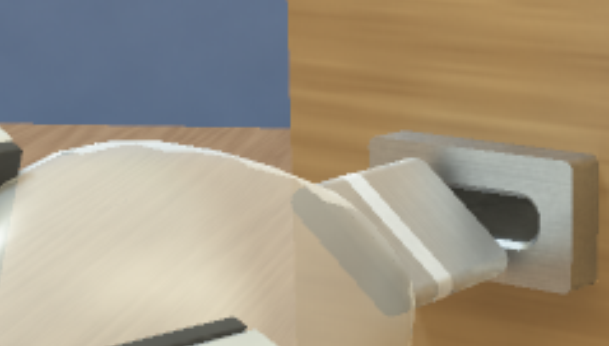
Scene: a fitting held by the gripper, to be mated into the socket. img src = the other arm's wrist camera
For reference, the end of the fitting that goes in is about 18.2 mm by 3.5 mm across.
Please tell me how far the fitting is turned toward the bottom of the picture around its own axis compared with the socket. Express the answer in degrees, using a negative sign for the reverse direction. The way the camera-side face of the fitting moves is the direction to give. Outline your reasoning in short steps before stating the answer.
Across its tip, its midline runs from (411, 164) to (503, 267)
Matched to the socket, that would run from (397, 208) to (519, 222)
So it's rolled about 41° toward the bottom of the picture
=> 41
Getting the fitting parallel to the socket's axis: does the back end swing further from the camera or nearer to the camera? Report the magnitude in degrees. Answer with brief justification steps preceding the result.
If it were straight, the fitting would be seen about 39° from end-on
It's seen about 34° from end-on
Its back end leans 39 - 34 = 5° nearer to the camera, so its tip points further from the camera
=> Further, 5 degrees
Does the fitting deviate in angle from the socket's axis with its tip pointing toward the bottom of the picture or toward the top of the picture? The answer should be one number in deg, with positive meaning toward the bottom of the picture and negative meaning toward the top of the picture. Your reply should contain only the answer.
-2
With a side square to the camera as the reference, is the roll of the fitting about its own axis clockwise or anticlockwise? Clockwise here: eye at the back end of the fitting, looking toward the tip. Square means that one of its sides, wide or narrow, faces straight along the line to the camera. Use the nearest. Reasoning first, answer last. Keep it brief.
Across its tip, its midline runs from (411, 164) to (503, 267)
Square to the camera, that would run from (434, 147) to (480, 283)
So it's rolled about 28° anticlockwise
=> Anticlockwise
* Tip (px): (457, 215)
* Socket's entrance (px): (467, 213)
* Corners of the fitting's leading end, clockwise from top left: (418, 154), (511, 257), (496, 276), (403, 173)
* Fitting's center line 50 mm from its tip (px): (186, 305)
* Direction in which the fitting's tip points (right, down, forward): [0.47, -0.19, 0.86]
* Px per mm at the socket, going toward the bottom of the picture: 8.3
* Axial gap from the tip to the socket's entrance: 1.6 mm
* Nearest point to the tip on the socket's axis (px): (459, 215)
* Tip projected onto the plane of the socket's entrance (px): (465, 213)
